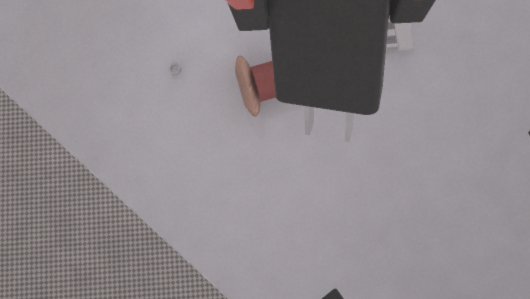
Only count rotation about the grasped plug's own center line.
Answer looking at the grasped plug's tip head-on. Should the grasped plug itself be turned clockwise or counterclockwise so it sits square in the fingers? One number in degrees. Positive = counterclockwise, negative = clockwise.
-15

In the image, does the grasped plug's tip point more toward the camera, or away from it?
away

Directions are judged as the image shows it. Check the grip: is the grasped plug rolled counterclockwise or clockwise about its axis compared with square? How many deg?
15° clockwise
